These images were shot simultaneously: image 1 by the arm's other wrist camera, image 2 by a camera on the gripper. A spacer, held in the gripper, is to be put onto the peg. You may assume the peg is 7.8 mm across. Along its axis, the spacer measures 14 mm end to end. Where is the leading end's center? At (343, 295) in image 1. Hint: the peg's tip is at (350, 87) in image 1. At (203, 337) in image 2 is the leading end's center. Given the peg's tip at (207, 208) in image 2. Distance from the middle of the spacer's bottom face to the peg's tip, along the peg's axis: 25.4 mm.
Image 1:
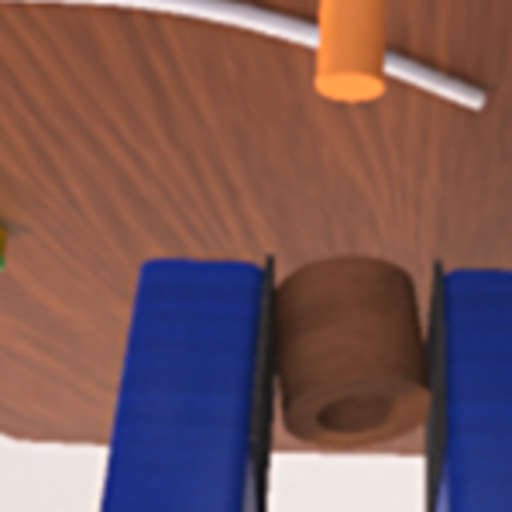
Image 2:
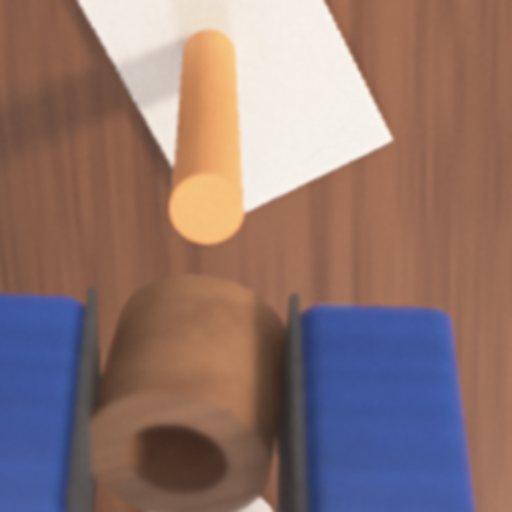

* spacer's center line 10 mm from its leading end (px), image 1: (353, 376)
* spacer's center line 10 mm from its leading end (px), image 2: (185, 420)
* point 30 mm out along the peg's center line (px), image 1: (341, 342)
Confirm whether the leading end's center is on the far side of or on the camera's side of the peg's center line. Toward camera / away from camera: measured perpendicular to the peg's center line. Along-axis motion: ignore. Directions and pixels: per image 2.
far side
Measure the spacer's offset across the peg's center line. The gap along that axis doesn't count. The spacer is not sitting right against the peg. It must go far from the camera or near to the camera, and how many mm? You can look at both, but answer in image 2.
Near to the camera, by 2.7 mm.
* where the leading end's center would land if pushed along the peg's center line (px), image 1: (351, 78)
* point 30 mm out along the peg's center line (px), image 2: (205, 332)
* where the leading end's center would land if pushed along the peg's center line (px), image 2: (205, 232)
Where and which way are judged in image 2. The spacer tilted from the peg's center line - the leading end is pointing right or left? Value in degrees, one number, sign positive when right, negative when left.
8.3
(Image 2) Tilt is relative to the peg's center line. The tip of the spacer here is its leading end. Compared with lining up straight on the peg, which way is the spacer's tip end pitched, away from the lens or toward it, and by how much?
Toward the lens, 18.7°
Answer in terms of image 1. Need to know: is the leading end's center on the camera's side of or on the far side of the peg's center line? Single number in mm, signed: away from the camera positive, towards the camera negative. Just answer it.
-2.7
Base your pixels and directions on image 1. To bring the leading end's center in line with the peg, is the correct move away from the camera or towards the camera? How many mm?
2.7 mm away
